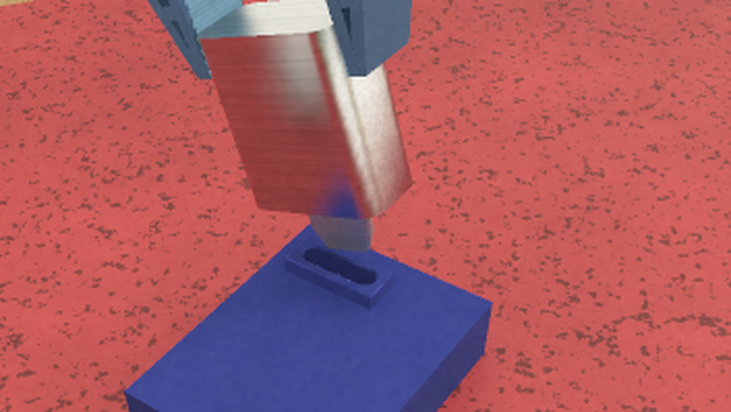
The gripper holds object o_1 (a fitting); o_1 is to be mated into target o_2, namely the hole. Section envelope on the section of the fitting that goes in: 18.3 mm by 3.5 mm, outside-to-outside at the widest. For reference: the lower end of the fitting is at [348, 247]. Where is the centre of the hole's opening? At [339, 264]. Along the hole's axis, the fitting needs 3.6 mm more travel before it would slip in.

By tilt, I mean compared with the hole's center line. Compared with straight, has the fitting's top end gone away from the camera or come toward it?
Away
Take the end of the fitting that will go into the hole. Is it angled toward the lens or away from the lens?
Toward the lens
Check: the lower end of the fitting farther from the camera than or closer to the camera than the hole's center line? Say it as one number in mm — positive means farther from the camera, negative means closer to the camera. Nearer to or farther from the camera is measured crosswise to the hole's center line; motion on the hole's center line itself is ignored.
2.1
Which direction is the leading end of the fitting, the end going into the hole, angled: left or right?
right
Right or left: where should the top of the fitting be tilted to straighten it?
right
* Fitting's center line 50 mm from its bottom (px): [289, 45]
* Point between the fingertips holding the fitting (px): [298, 61]
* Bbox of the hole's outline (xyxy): [303, 246, 375, 283]
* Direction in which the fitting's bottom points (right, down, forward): [0.28, 0.75, 0.59]
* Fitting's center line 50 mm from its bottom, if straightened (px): [350, 55]
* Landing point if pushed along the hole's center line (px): [348, 259]
